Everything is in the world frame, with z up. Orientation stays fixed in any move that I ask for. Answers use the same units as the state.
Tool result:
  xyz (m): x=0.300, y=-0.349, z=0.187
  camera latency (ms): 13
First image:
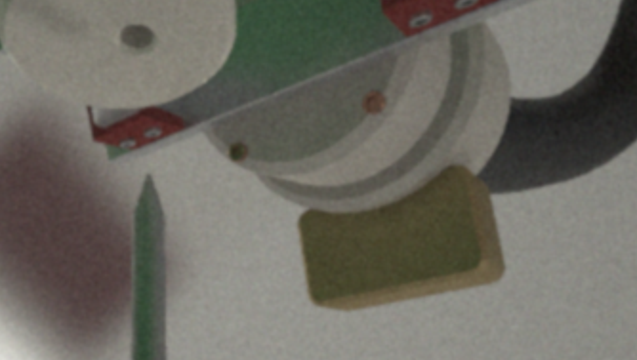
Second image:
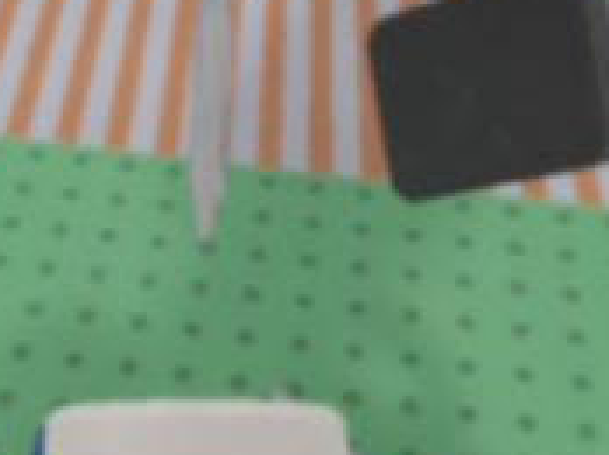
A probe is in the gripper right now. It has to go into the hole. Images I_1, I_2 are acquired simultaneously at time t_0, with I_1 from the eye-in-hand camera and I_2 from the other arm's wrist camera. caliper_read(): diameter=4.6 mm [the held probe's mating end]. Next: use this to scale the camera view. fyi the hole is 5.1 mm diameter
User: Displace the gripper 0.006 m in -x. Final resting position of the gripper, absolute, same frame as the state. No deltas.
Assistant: x=0.294, y=-0.349, z=0.187
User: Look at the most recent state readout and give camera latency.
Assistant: 13 ms
